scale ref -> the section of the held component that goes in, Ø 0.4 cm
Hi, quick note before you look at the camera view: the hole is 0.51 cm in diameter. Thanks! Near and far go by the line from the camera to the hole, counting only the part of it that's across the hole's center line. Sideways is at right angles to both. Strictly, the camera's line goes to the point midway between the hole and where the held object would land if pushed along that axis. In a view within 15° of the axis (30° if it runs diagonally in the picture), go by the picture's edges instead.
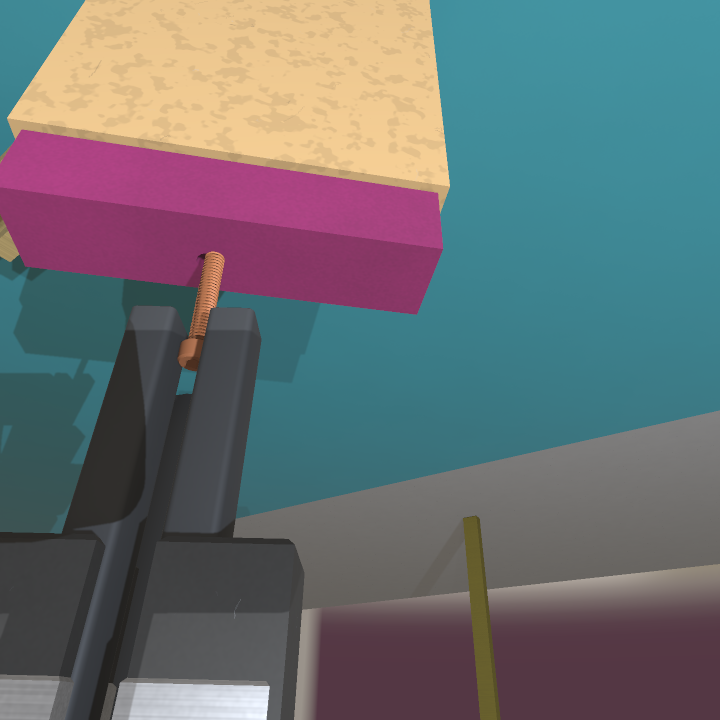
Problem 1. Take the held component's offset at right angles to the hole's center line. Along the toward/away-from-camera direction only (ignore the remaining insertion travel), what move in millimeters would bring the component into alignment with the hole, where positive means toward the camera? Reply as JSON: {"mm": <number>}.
{"mm": -2.7}

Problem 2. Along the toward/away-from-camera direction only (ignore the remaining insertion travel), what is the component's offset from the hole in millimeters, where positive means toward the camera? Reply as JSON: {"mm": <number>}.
{"mm": 2.7}

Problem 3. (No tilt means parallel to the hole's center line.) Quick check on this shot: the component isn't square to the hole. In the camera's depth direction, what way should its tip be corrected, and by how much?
Away from the camera, 3°

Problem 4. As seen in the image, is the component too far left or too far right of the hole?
Too far right

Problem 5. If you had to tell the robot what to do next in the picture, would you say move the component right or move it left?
I'd say move it left.

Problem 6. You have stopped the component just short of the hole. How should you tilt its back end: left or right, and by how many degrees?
Left, 2°

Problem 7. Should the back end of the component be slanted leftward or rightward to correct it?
It should be slanted leftward.
